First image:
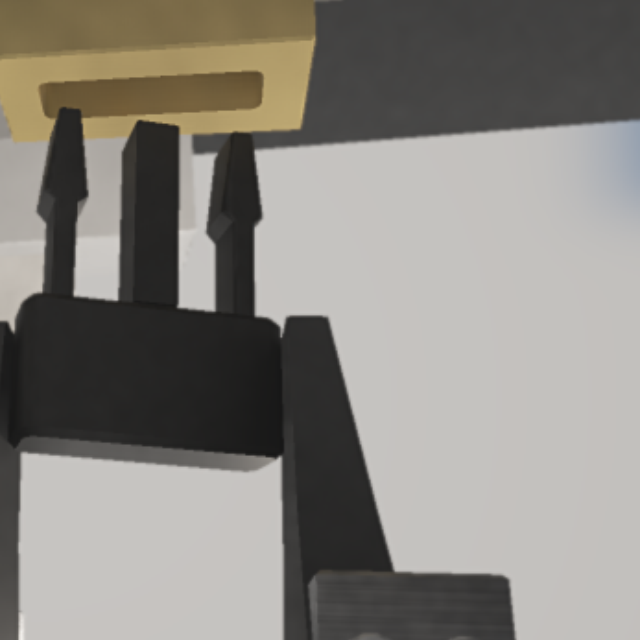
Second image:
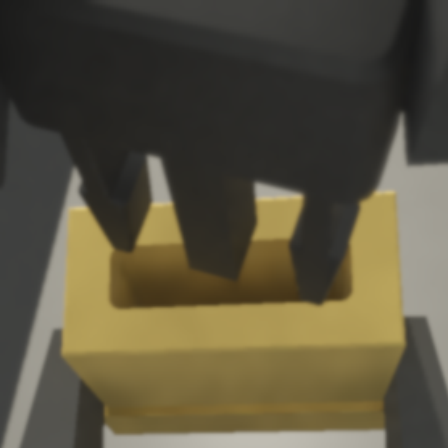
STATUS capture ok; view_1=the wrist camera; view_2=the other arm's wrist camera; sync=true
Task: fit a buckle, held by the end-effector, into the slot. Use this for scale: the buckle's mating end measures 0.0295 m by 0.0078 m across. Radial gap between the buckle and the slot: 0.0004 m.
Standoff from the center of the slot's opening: 5.8 mm

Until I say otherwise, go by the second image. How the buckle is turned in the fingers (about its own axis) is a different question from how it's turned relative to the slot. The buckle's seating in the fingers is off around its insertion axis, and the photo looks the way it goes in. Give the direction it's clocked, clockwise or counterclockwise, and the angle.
clockwise, 18.9°
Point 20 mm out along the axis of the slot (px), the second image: (214, 197)
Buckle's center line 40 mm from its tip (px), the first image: (145, 418)
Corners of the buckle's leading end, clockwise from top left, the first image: (60, 106), (253, 133), (233, 162), (49, 137)
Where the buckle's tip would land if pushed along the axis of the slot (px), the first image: (151, 99)
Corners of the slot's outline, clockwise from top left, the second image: (110, 246), (350, 235), (353, 300), (108, 309)
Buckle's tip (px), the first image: (150, 135)
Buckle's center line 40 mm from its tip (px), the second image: (184, 10)

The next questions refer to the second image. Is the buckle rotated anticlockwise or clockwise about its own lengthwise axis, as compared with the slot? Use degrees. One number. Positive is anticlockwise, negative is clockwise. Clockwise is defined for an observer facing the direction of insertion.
-18.9

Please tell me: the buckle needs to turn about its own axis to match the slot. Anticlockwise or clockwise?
Anticlockwise
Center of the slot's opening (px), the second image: (228, 272)
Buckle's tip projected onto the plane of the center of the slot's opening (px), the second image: (227, 267)

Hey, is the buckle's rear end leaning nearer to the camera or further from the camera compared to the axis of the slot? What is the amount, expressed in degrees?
Further, 1.2°

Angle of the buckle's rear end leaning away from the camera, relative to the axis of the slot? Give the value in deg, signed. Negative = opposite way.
1.2
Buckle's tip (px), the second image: (224, 247)

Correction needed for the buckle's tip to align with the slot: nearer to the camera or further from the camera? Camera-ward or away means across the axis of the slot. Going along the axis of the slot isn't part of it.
Nearer

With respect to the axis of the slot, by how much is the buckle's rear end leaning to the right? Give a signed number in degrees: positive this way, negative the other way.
0.4

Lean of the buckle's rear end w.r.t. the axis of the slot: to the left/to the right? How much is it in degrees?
Right, 0.4°
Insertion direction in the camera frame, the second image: [0.13, 0.24, 0.96]
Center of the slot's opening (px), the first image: (149, 96)

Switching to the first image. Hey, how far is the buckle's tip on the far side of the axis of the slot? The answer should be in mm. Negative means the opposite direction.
0.8

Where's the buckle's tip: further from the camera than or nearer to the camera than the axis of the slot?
Further
